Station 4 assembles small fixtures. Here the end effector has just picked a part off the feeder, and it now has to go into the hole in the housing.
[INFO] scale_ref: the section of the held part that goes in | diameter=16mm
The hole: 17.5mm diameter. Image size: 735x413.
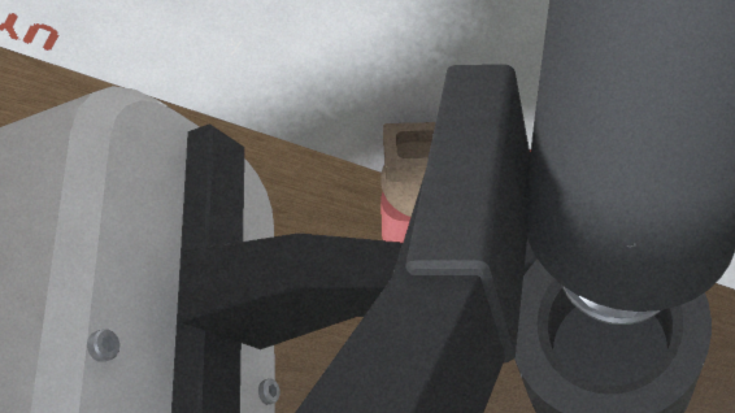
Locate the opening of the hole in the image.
[610, 320]
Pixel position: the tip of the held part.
[617, 272]
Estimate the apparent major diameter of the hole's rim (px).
126
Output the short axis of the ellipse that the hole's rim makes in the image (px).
120
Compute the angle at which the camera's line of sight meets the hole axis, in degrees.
19
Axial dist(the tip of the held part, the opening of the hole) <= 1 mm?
No
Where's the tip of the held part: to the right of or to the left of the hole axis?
Right
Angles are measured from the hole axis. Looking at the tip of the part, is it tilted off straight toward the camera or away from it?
Toward
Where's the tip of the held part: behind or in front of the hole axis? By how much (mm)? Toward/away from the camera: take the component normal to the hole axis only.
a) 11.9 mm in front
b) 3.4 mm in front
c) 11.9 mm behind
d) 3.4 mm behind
d
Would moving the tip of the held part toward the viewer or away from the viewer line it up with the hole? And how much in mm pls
3.4 mm toward
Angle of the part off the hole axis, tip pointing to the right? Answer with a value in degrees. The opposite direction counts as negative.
-7
